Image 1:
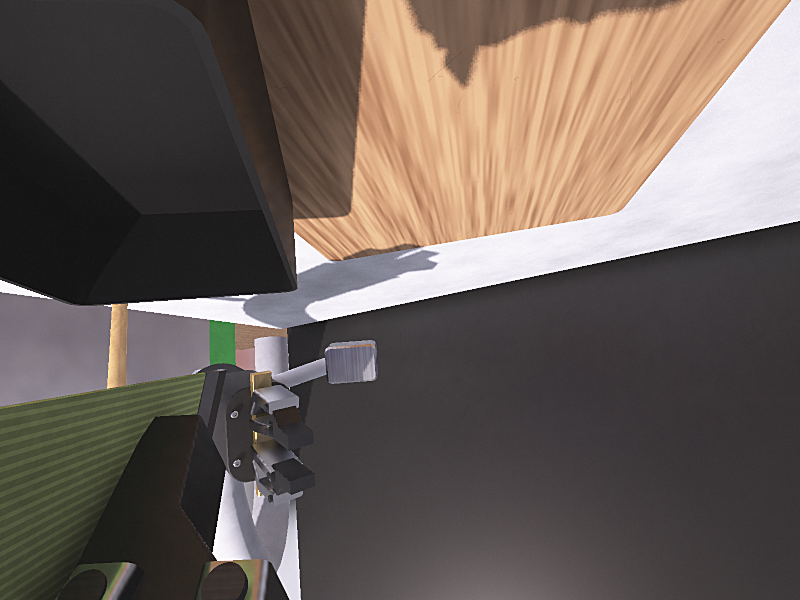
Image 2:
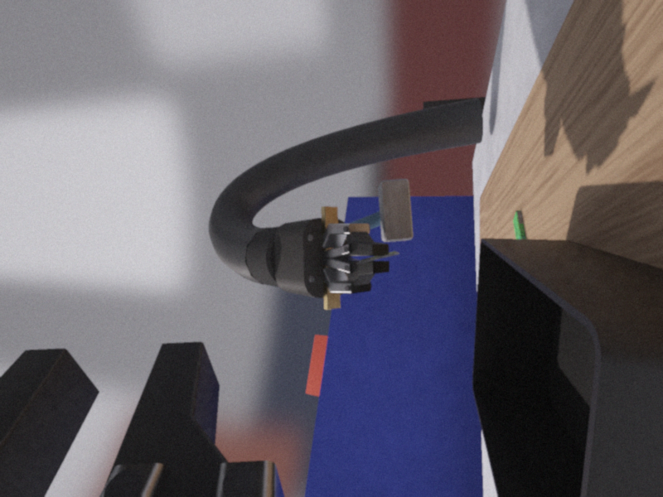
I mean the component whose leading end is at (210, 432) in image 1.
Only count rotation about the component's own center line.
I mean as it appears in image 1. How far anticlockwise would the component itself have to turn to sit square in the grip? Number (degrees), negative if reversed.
13
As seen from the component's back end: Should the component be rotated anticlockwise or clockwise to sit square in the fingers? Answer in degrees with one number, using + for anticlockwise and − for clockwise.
13
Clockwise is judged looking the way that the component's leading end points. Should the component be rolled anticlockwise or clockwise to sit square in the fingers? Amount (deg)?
Anticlockwise, 13°
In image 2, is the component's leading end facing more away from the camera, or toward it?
Toward
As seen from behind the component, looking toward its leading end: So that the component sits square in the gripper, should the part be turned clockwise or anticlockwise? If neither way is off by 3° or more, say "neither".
Anticlockwise
